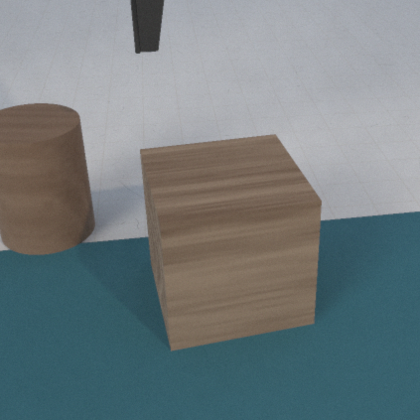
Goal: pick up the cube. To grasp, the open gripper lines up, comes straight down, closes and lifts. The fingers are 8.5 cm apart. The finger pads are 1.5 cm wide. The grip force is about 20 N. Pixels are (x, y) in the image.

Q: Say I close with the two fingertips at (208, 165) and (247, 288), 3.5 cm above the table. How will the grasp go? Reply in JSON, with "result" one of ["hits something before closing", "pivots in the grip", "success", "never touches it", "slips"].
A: {"result": "success"}
